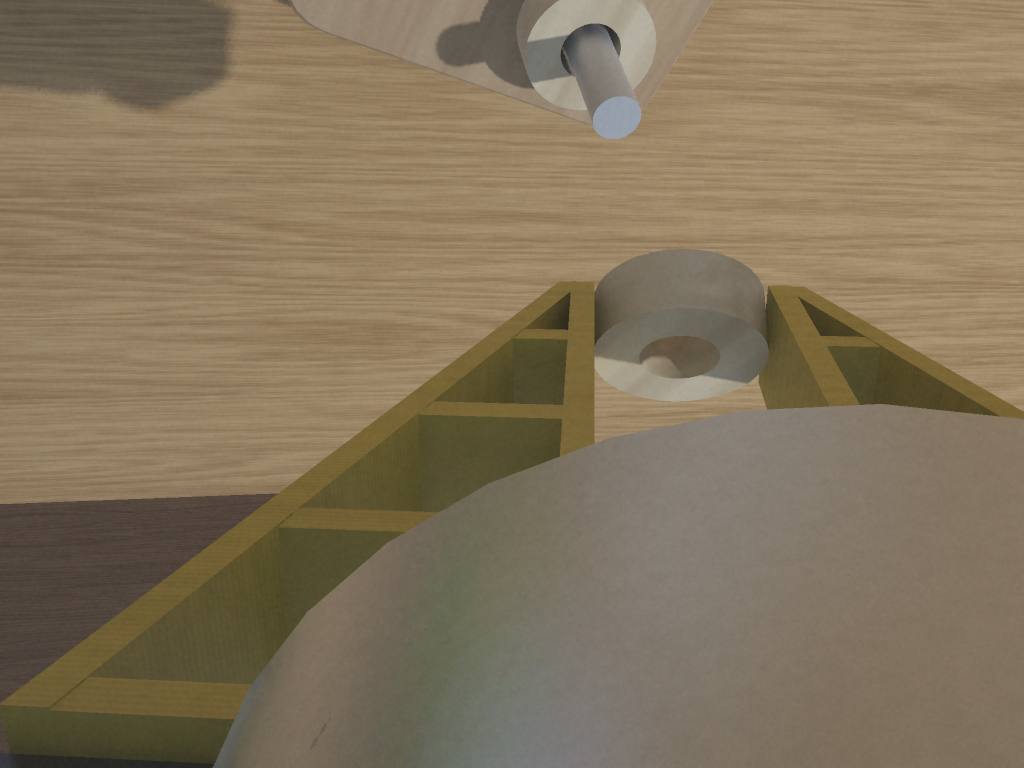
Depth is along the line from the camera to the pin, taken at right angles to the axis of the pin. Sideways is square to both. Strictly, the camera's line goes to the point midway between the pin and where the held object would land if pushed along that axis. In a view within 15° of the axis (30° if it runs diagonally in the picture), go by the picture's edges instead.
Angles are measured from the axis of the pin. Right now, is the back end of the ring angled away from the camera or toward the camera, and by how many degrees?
Away from the camera, 6.9 degrees
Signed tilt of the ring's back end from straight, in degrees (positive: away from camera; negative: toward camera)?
+6.9°
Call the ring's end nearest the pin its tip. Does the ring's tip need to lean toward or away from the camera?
It needs to lean away from the camera.
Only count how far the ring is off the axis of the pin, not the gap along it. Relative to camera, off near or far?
Far
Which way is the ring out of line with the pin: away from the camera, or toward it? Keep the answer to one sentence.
It is out of line away from the camera.
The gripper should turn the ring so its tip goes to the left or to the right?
So the tip goes to the left.
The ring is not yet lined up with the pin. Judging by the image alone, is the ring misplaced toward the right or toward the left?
Toward the left
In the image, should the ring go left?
No
